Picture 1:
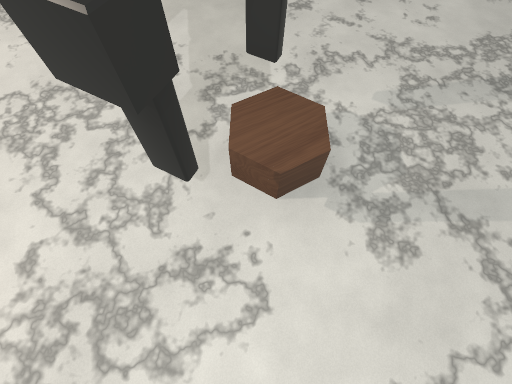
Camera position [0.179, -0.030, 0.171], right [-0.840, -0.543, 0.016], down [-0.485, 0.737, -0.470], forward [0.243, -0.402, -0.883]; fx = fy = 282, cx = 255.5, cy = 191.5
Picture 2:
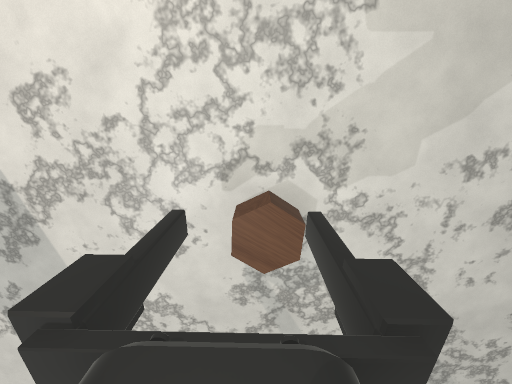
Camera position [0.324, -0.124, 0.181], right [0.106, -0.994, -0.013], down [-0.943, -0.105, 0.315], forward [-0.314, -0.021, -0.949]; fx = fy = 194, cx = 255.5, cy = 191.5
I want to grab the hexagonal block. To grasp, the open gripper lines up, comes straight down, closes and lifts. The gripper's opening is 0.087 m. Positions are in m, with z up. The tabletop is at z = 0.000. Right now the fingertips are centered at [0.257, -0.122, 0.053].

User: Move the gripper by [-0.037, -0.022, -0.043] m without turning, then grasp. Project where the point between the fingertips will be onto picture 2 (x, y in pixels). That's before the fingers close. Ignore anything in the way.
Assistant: [267, 237]

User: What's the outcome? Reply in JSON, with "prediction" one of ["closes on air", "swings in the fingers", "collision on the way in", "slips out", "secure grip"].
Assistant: {"prediction": "secure grip"}
